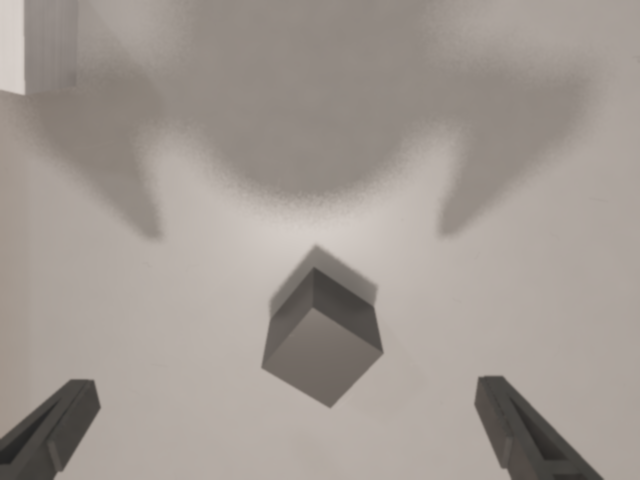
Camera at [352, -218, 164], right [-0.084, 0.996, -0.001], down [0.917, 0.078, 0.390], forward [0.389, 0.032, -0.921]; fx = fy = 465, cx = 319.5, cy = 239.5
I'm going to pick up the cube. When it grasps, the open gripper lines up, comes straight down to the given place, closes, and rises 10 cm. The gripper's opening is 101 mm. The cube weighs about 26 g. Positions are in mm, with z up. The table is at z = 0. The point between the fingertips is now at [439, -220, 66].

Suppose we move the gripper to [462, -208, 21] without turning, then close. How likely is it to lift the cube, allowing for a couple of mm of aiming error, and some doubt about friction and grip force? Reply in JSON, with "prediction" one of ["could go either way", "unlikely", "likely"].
{"prediction": "could go either way"}
